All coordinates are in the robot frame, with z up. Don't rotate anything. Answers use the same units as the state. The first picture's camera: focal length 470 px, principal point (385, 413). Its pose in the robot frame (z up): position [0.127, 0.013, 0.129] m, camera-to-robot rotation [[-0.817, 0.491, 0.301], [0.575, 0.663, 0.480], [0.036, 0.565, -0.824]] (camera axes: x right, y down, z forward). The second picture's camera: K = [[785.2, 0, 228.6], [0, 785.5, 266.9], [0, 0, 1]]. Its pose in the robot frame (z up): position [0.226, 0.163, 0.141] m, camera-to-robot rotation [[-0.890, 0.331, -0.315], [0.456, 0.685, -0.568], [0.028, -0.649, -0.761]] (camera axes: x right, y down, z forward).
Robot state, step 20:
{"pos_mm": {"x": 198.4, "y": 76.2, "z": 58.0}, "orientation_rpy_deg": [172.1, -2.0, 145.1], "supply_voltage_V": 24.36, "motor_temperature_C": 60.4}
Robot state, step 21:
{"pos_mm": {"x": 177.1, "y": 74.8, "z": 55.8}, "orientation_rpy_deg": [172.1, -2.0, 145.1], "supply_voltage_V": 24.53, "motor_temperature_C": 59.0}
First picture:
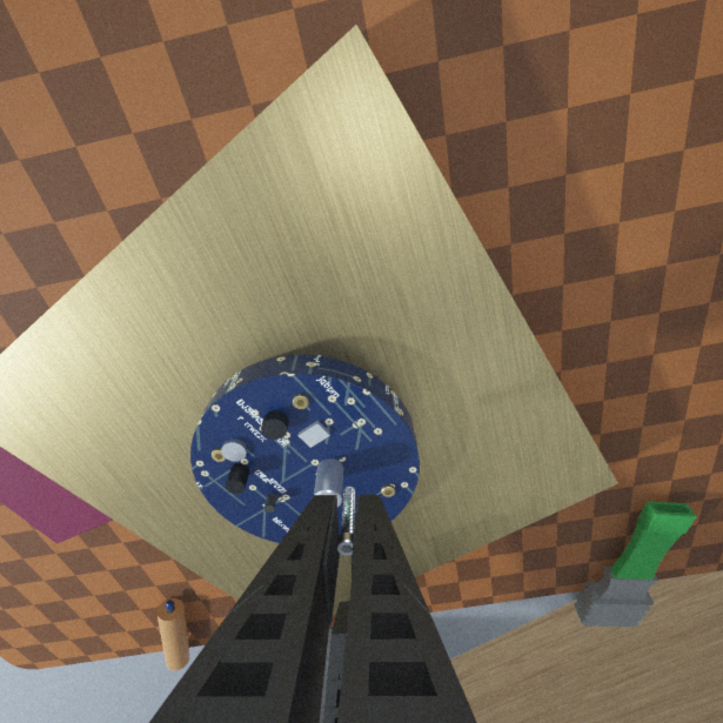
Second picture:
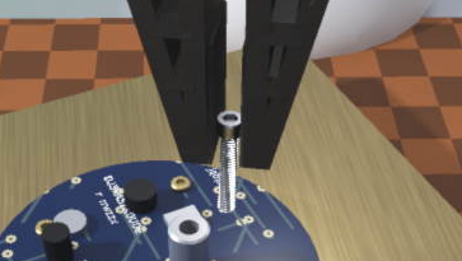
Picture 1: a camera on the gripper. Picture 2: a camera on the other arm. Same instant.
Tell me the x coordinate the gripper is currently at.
177.1
